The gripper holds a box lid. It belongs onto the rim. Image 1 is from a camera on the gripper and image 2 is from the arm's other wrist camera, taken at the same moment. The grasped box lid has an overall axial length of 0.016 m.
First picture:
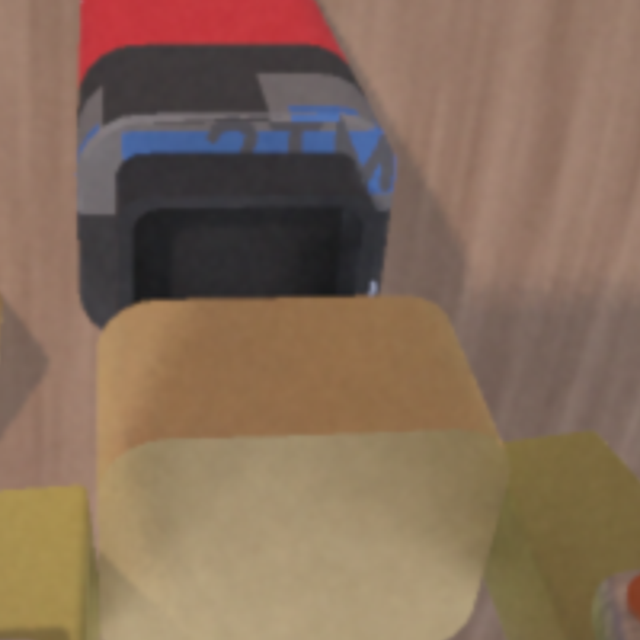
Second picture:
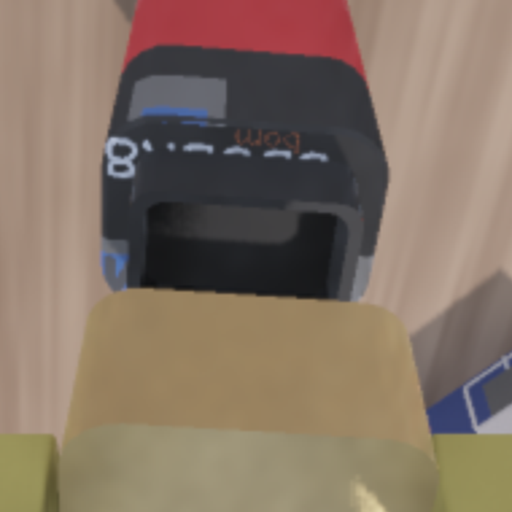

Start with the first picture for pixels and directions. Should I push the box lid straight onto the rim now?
Yes. It's lined up and straight, so guide it straight on.
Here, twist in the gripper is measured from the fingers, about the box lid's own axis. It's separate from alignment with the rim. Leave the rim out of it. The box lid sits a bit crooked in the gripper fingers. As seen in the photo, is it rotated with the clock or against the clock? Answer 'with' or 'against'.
with
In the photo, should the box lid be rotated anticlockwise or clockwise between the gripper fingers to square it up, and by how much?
It should be rotated 5° anticlockwise between the fingers.
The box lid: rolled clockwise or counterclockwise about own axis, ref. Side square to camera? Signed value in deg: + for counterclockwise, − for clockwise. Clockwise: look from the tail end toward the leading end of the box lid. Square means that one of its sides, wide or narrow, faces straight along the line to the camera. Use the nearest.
-13
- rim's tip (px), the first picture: [245, 285]
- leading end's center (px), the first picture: [272, 414]
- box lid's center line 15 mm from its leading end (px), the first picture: [297, 548]
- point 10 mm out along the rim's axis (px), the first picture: [258, 348]
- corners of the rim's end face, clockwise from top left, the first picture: [116, 197], [382, 194], [360, 363], [117, 368]
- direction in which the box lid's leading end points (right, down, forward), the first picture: [0.01, -0.50, 0.86]
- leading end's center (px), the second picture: [241, 393]
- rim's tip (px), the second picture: [241, 273]
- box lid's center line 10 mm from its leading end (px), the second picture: [242, 477]
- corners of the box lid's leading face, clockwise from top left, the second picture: [85, 282], [418, 304], [374, 488], [86, 472]
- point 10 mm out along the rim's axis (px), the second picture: [241, 334]
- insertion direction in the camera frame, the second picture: [-0.01, -0.58, 0.81]
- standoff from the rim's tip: 18.8 mm
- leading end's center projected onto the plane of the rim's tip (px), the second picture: [240, 272]
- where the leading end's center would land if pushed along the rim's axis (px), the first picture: [246, 287]
